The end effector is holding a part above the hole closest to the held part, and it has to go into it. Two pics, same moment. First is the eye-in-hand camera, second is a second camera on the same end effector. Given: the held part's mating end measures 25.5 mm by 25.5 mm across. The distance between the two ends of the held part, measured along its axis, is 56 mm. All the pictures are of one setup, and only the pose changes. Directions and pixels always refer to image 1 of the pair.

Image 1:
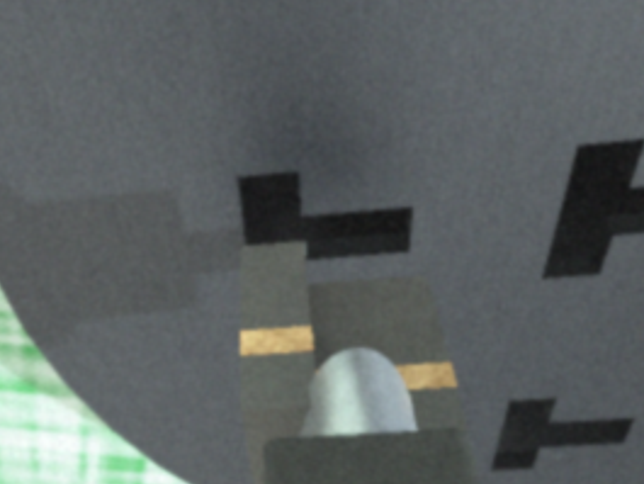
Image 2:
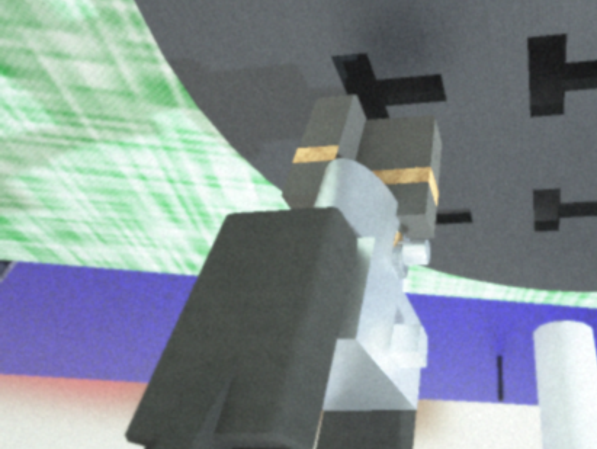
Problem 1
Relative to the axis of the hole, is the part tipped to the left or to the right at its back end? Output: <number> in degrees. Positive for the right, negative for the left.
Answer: 0.0
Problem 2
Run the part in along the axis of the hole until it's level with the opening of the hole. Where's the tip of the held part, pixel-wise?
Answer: (327, 236)

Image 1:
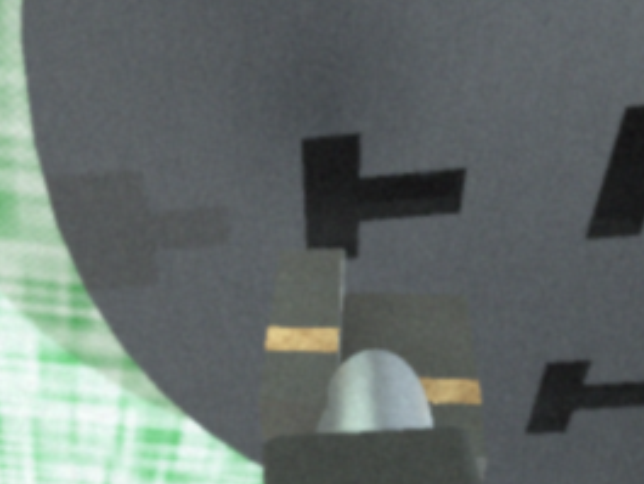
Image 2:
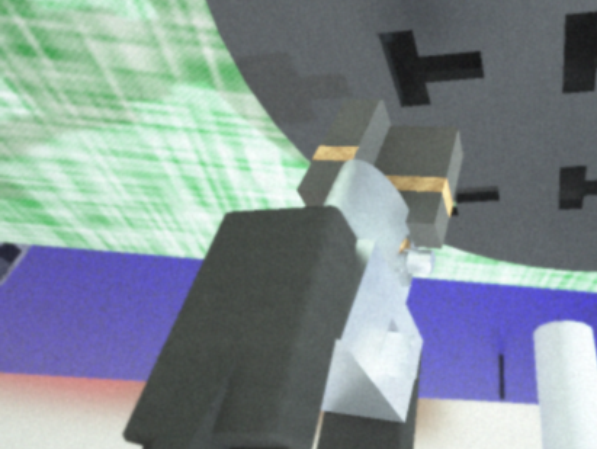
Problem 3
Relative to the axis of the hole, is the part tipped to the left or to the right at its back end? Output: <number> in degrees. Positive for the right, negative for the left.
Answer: -6.7
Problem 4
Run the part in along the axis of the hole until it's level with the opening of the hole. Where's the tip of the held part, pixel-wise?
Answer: (353, 207)

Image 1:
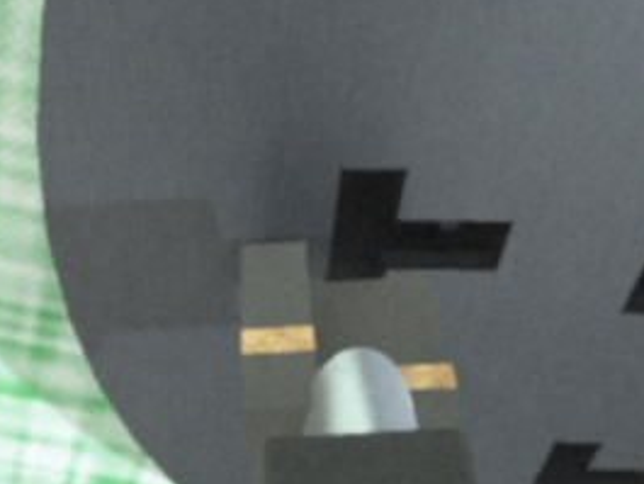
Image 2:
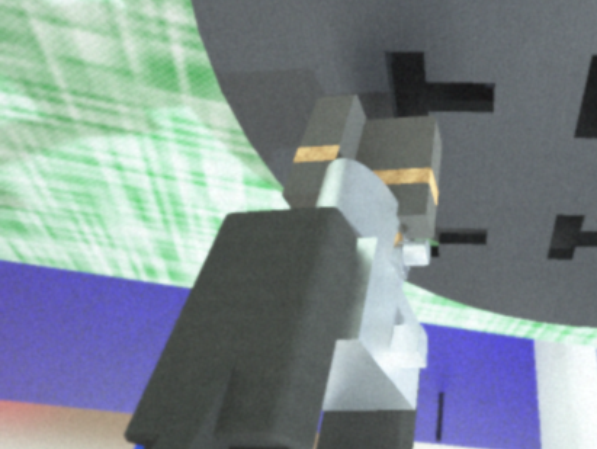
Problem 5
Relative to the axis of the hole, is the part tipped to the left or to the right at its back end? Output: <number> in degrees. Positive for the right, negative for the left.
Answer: -1.0
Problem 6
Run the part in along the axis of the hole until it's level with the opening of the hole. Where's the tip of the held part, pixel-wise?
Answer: (329, 261)
